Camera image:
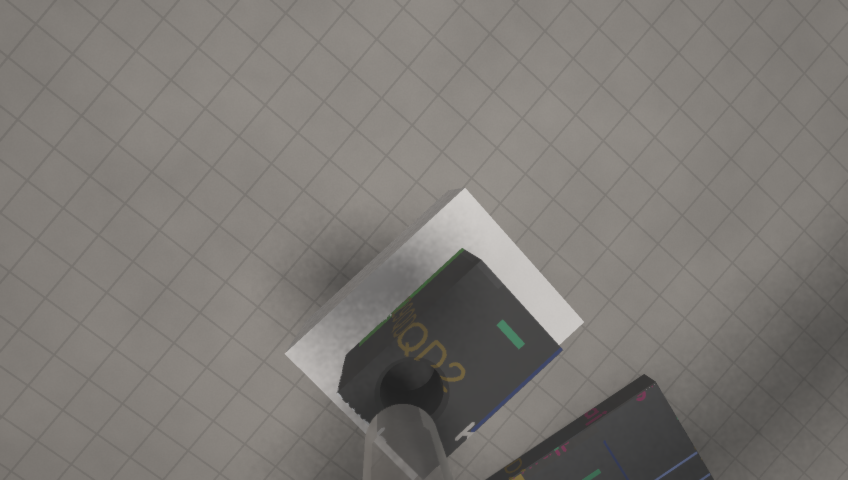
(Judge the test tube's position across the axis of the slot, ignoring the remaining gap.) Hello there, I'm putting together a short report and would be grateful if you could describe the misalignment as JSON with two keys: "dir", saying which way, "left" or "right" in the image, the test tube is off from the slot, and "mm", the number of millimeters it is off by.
{"dir": "left", "mm": 4.9}

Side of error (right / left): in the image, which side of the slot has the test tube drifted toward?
Left

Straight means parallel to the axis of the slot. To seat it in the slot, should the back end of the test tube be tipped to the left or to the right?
left

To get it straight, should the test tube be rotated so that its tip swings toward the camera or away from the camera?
Toward the camera
